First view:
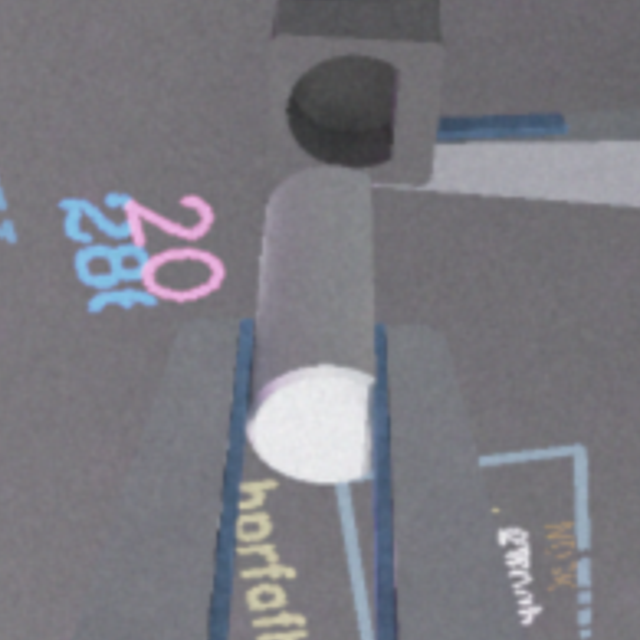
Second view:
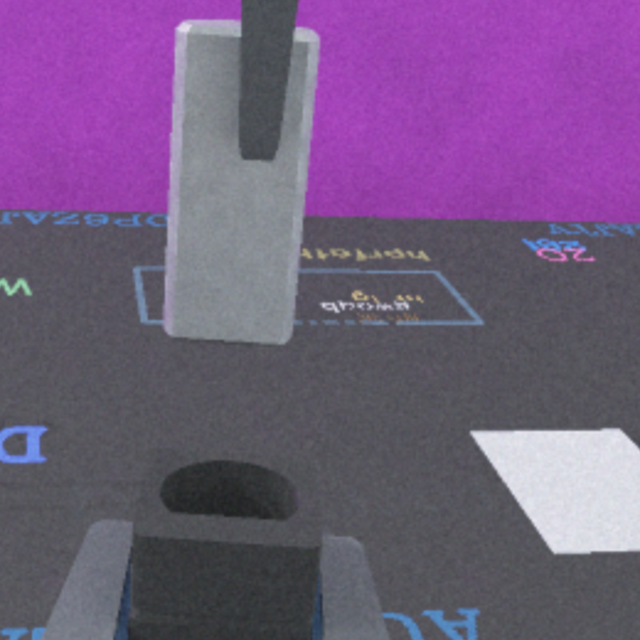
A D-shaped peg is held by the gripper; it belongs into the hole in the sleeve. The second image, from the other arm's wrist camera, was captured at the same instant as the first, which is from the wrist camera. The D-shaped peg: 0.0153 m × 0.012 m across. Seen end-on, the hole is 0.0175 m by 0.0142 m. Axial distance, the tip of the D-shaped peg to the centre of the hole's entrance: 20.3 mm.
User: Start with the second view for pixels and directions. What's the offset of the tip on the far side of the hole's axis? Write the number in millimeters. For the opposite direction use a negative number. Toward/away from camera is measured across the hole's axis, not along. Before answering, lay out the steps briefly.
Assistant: The second view: tip at [227, 332], hole at [230, 493]
The first view: tip at [330, 216], hole at [353, 113]
Let g be the gap along the axis, d the offset away from the second view's camera, and s the offset to the right in the second view
s ≈ -1.7 mm
In the second view it looks 18.9 mm out along the axis: 0.87 g + 0.5 d = 18.9
In the first view it looks -2.7 mm across the axis (right is positive): -1.0 d + 0.06 s = -2.7
Solving: g = 20.2 mm, d = 2.6 mm
Answer: 2.6
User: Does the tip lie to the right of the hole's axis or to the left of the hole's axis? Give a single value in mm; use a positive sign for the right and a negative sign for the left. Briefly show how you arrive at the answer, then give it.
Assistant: Tip at [227, 332], hole at [230, 493]
Gap along the axis ≈ 20.3 mm
Pushed straight in, it lands at [217, 482]
Its miss has a component of 13.4 px to the left
Scale that way ≈ 7.98 px/mm
Offset = 13.4 / 7.98 = 1.7 mm
Answer: -1.7
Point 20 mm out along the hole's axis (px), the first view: [354, 204]
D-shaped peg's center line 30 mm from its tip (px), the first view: [327, 396]
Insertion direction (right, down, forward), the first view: [-0.01, -0.53, 0.85]
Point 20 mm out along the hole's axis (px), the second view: [241, 344]
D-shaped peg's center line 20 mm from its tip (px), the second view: [239, 165]
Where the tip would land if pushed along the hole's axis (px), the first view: [332, 123]
